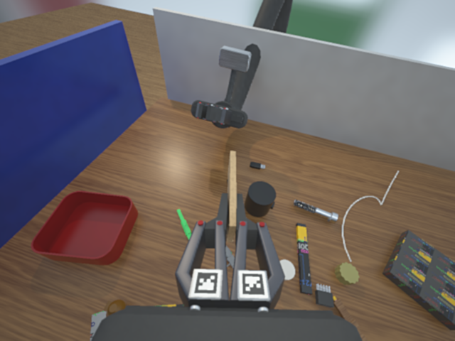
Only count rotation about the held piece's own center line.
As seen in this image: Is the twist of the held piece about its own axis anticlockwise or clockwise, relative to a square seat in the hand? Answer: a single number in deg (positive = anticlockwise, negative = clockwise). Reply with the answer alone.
-4.8
